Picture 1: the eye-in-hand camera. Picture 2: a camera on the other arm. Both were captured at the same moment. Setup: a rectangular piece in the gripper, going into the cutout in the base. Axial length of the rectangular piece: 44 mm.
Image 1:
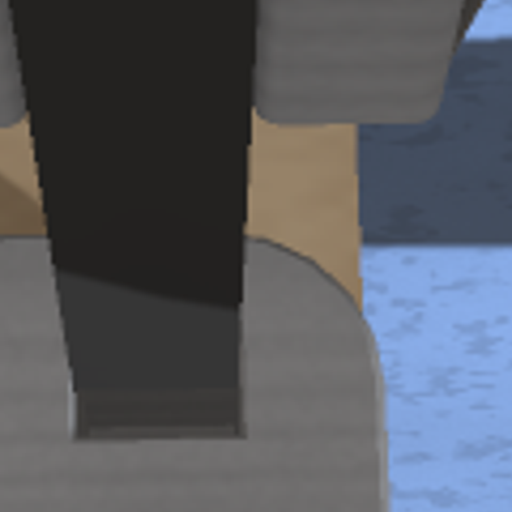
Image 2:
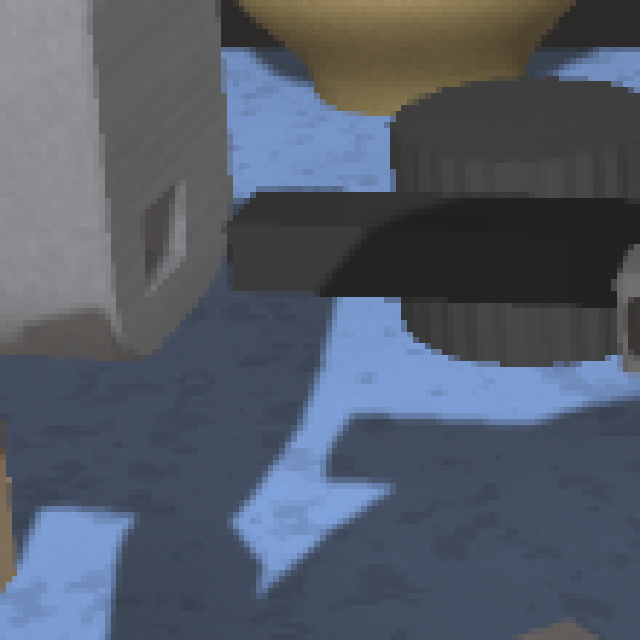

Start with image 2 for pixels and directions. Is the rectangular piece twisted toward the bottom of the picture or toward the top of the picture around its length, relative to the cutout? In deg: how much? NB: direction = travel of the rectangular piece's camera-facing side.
0.0 degrees
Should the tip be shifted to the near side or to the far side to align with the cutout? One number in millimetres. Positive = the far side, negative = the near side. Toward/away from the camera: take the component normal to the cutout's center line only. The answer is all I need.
0.0
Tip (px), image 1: [154, 339]
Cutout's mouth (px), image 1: [156, 379]
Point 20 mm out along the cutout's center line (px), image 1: [149, 242]
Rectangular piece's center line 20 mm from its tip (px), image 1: [146, 188]
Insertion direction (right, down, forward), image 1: [-0.05, 0.23, 0.97]
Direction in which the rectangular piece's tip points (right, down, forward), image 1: [-0.05, 0.22, 0.97]
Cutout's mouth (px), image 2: [165, 235]
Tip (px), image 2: [242, 238]
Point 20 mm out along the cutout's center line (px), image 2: [405, 245]
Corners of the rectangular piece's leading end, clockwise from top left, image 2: [255, 187], [261, 253], [229, 291], [223, 223]
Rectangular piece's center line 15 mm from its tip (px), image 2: [424, 245]
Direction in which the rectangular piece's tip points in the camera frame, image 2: [-0.94, 0.03, 0.34]
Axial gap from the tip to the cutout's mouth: 6.6 mm
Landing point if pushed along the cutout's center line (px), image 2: [165, 235]
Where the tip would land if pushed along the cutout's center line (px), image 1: [156, 379]
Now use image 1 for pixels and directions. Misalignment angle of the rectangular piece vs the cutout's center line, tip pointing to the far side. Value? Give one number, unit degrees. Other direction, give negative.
0.4
